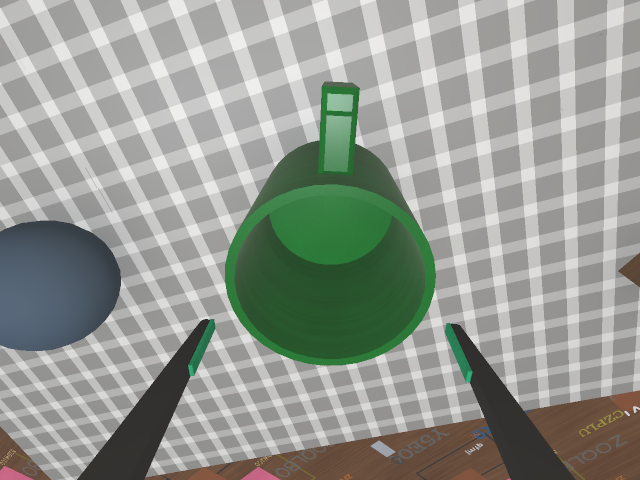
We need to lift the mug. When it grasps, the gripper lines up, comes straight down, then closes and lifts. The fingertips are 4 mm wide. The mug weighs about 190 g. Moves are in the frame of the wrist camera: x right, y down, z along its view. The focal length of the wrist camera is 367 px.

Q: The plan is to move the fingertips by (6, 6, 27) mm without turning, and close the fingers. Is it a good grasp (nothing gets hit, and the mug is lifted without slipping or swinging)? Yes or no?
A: No

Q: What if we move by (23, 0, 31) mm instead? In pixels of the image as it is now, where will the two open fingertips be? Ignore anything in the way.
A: (284, 307) and (472, 311)

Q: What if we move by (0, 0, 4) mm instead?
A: (217, 321) and (442, 325)

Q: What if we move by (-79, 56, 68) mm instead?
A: (108, 396) and (259, 399)

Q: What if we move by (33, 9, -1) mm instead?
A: (304, 349) and (538, 354)
